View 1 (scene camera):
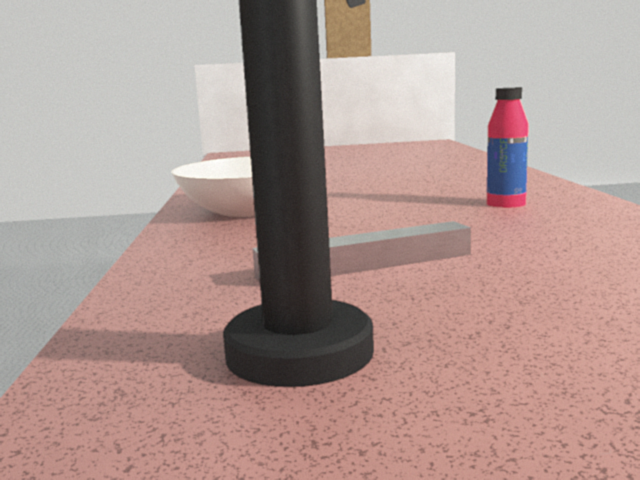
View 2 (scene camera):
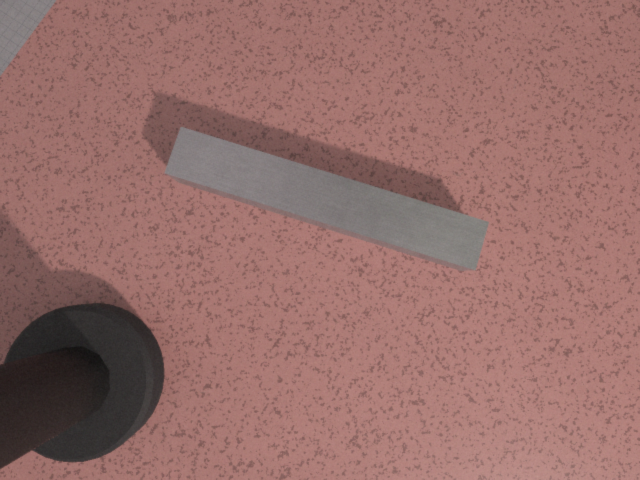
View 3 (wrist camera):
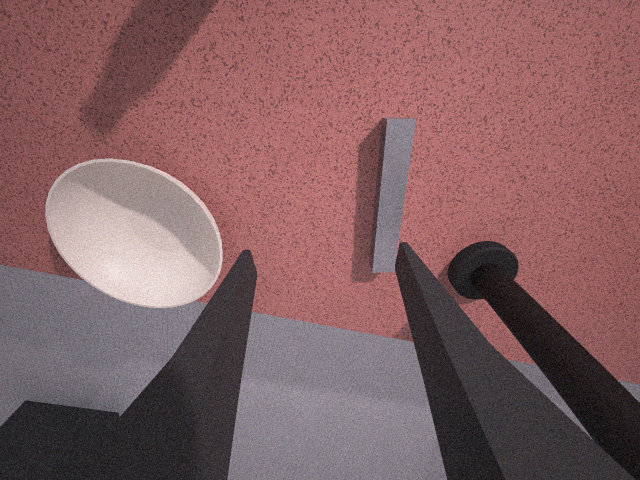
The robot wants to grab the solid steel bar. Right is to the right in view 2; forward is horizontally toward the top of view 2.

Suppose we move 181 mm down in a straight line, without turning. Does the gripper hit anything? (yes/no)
no
